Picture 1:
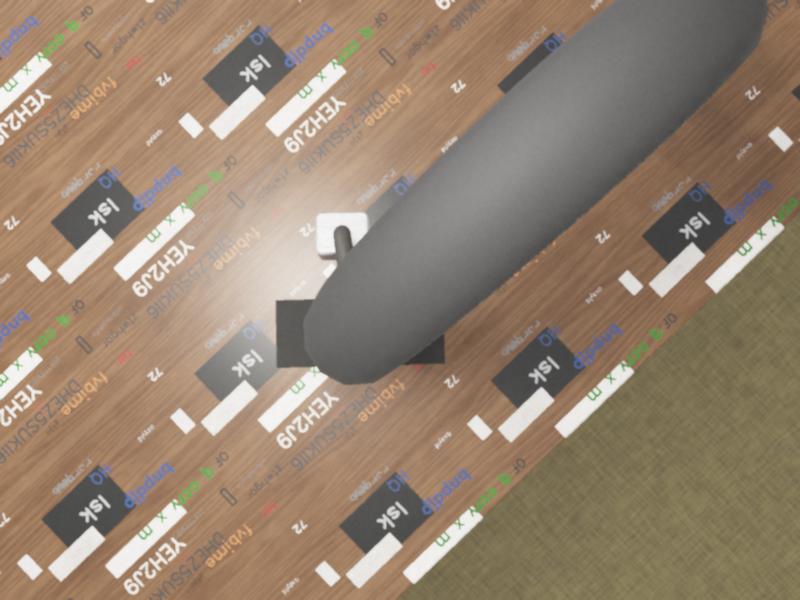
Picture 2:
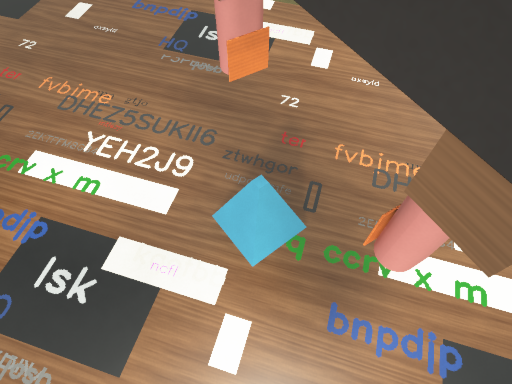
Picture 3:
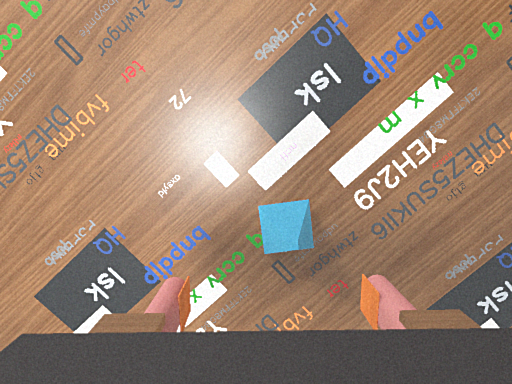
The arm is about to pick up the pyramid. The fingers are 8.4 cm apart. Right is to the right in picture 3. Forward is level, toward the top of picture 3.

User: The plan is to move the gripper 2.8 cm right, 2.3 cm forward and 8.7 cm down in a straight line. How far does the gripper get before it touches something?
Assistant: About 8.1 cm
